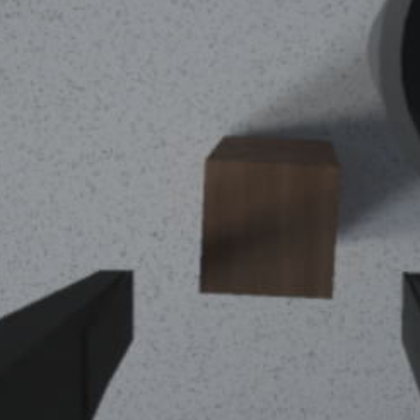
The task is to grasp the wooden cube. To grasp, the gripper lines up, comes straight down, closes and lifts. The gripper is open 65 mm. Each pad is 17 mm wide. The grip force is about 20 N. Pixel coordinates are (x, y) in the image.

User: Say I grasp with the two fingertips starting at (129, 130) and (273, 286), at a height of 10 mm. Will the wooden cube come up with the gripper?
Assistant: No.
